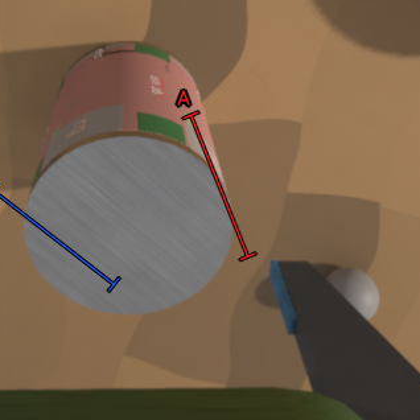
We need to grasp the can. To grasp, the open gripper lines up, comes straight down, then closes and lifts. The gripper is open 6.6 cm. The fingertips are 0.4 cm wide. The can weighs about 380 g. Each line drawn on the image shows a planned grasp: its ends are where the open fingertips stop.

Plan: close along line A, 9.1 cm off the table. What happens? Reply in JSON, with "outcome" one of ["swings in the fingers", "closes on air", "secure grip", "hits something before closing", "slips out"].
{"outcome": "slips out"}
